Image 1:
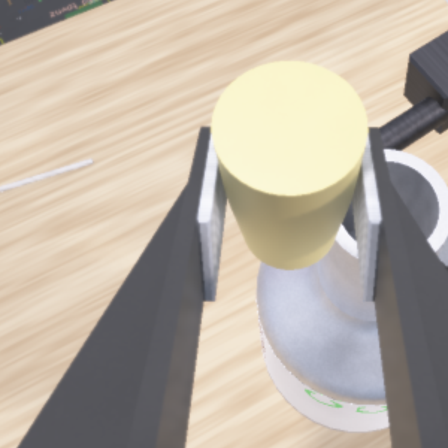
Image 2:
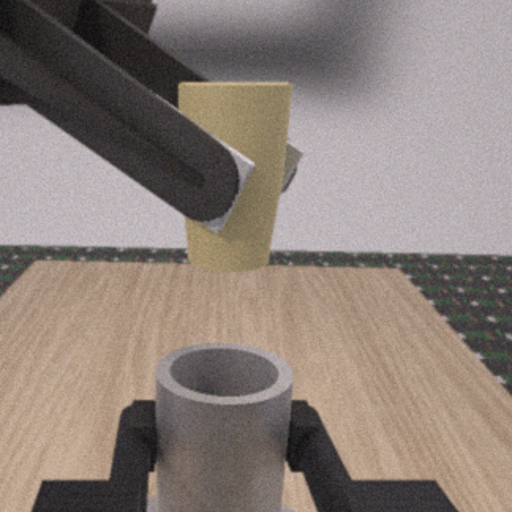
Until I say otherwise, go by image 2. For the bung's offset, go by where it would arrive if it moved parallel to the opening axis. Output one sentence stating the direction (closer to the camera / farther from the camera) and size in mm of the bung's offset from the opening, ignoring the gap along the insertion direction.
The bung is 29 mm farther from the camera.
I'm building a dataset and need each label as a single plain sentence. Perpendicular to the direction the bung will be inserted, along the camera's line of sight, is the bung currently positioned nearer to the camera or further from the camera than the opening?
It is positioned further from the camera.
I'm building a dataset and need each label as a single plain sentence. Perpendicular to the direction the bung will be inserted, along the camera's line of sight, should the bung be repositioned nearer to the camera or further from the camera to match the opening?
It should be repositioned nearer to the camera.
